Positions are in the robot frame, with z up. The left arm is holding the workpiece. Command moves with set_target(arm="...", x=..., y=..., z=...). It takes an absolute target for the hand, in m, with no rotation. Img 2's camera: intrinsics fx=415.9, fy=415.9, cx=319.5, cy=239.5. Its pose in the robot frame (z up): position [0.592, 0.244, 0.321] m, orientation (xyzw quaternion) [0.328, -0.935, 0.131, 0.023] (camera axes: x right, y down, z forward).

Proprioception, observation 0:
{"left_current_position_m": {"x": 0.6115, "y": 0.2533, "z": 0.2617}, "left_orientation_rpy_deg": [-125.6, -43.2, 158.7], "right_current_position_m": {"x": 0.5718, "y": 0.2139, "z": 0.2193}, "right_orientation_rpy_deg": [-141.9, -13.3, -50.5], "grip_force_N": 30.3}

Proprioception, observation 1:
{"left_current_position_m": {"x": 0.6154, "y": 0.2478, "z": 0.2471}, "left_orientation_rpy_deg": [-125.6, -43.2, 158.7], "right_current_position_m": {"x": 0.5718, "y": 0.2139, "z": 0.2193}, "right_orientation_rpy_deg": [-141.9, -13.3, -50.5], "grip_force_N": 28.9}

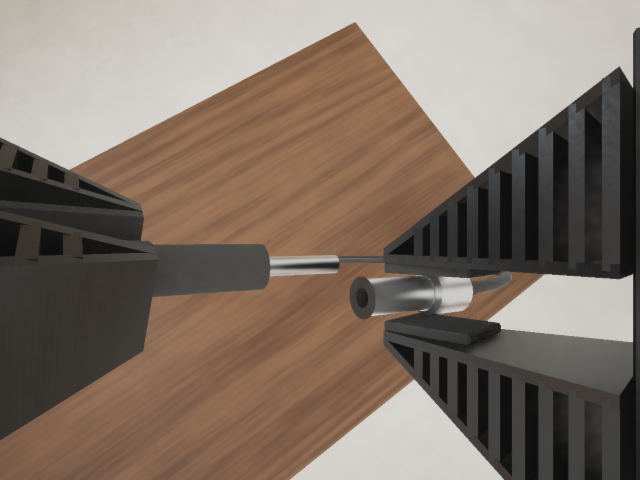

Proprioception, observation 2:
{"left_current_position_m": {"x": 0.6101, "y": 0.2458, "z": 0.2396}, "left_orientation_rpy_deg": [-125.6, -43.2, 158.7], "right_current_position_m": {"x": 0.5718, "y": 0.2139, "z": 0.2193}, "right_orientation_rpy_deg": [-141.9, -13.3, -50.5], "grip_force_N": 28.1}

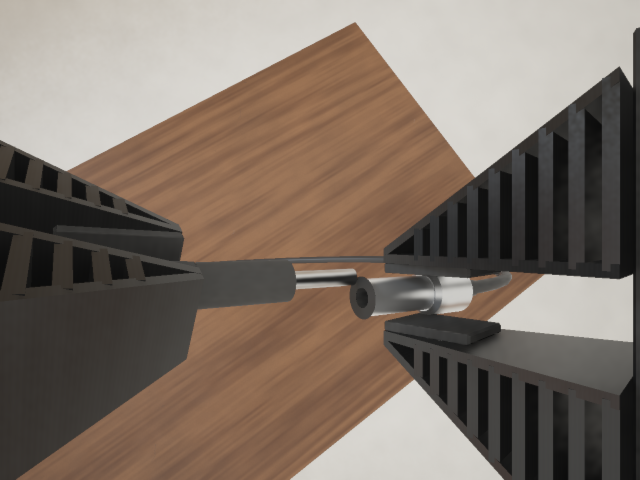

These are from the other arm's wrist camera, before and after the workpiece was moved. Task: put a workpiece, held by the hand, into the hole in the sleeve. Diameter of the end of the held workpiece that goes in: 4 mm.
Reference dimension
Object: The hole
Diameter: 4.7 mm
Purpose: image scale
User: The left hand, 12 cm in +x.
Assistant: set_target(arm="left", x=0.7301, y=0.2458, z=0.2396)
